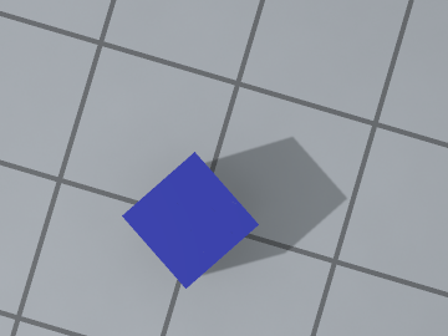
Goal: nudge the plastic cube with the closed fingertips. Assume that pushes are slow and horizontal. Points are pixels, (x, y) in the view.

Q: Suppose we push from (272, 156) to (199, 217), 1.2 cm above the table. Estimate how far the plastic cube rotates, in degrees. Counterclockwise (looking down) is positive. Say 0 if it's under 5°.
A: 0
